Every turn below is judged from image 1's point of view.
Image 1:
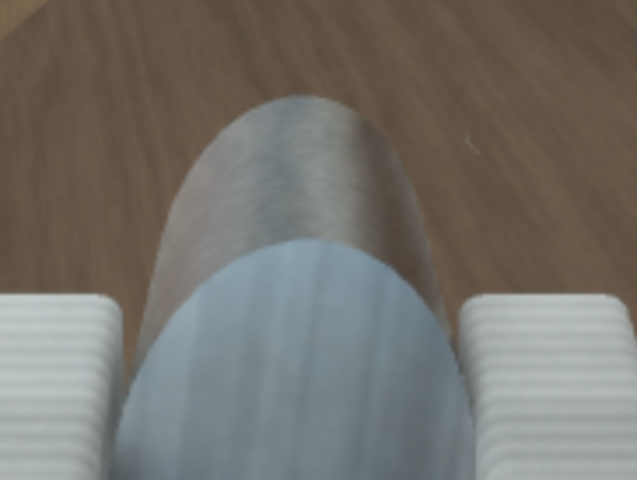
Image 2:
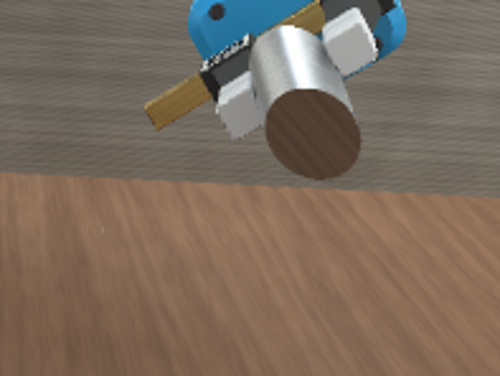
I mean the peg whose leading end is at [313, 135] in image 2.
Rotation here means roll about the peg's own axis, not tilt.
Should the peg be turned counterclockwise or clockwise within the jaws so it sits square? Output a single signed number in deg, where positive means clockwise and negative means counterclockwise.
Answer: -8
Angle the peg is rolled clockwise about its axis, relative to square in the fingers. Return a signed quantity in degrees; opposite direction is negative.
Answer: 8
